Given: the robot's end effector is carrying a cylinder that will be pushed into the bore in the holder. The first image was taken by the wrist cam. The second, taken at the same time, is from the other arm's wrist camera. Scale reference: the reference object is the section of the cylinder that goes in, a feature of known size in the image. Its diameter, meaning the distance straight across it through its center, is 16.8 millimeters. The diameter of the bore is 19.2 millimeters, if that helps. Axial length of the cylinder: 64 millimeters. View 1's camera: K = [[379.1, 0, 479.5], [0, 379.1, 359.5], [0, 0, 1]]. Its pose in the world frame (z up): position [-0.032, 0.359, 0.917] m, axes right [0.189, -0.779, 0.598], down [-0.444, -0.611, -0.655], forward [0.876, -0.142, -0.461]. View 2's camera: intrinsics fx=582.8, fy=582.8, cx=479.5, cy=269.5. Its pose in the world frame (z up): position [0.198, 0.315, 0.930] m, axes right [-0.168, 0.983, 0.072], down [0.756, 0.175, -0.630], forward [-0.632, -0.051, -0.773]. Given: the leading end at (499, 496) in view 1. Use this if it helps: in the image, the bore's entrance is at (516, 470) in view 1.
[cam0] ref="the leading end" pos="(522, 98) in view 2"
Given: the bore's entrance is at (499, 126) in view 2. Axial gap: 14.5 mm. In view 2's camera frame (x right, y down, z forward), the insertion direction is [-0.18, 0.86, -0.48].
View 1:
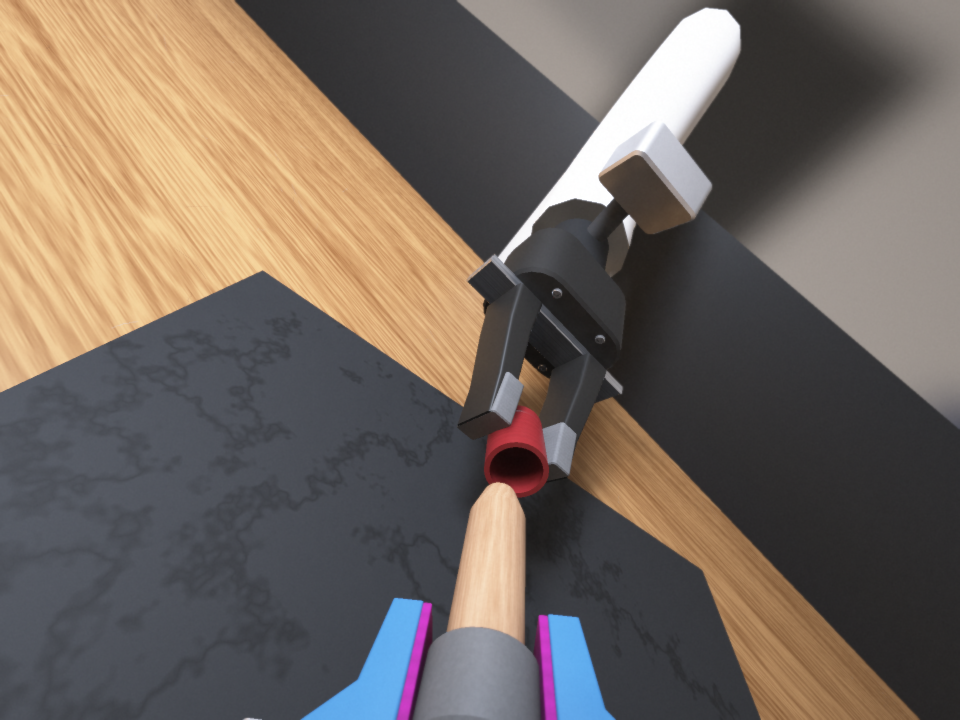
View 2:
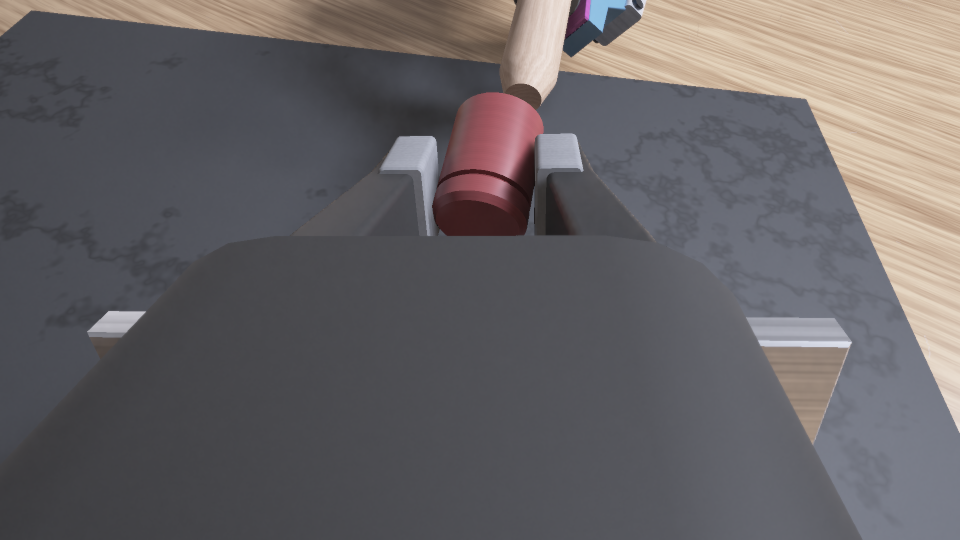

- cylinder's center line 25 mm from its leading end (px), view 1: (493, 561)
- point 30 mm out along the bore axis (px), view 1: (517, 533)
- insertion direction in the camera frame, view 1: [0.08, -0.32, 0.95]
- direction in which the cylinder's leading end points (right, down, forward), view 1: [0.12, -0.34, 0.93]
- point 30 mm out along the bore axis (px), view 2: (516, 48)
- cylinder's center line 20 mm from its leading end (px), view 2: (532, 52)
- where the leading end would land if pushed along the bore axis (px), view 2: (514, 137)
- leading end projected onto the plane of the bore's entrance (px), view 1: (500, 469)
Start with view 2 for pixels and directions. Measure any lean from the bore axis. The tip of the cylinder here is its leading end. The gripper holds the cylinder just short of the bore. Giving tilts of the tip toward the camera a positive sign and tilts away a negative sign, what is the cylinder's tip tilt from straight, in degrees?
+3°
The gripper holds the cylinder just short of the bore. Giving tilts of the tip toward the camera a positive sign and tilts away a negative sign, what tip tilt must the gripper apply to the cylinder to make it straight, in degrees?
-3°
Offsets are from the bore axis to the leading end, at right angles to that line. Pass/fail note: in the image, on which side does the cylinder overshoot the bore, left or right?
Right
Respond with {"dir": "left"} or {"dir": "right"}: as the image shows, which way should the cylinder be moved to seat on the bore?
{"dir": "left"}
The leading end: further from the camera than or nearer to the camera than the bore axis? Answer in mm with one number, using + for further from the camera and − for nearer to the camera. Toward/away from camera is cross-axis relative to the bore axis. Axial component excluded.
3.1
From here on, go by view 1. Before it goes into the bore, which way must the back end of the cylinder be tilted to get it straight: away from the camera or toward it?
The back end must be tilted 2° toward the camera.
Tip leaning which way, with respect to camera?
Toward the camera.
